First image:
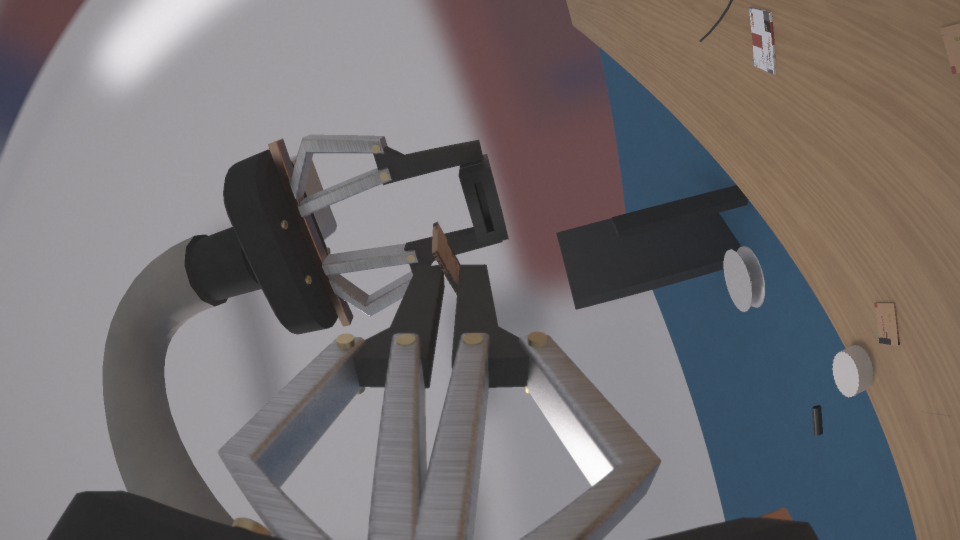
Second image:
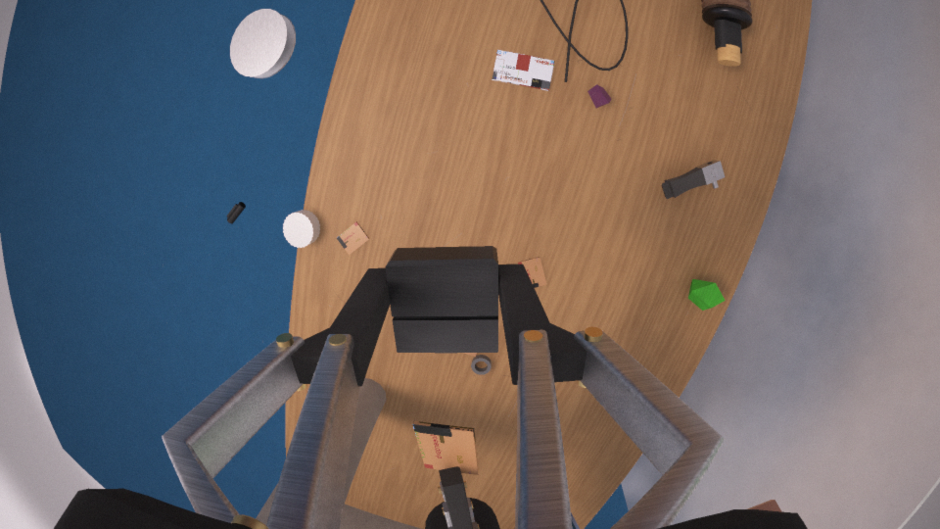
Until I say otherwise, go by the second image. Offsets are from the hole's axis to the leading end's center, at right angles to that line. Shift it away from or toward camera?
Away

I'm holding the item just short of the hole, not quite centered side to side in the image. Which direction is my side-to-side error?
Leftward.

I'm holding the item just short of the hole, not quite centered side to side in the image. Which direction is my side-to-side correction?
Rightward.

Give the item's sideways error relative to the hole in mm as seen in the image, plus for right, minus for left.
-5 mm

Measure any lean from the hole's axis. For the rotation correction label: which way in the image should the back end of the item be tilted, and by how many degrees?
Left, 3°

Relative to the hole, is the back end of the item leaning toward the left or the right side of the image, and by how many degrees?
Toward the right side, 3 degrees

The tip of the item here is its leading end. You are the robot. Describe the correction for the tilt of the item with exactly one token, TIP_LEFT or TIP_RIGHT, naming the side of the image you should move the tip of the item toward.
TIP_RIGHT

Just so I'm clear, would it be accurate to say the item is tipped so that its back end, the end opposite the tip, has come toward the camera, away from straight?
No
